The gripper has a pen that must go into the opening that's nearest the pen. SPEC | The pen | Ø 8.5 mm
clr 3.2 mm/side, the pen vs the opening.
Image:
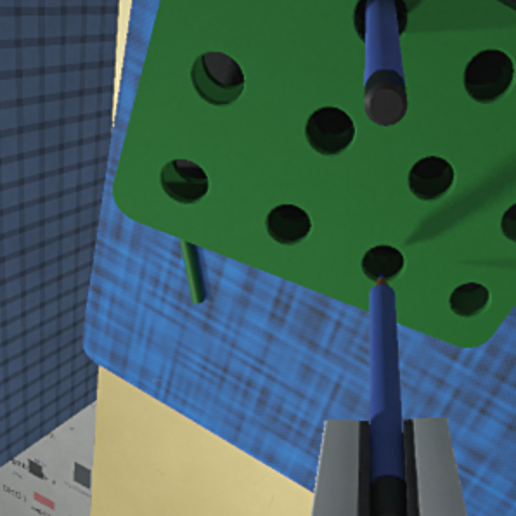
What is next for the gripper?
It's lined up and straight, so push it straight in.
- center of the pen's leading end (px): (381, 275)
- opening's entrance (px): (383, 264)
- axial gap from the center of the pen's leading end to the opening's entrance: 10.0 mm
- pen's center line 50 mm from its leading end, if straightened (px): (383, 371)
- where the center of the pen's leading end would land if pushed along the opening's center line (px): (381, 260)
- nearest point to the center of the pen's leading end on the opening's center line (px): (384, 279)
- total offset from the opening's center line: 1.8 mm
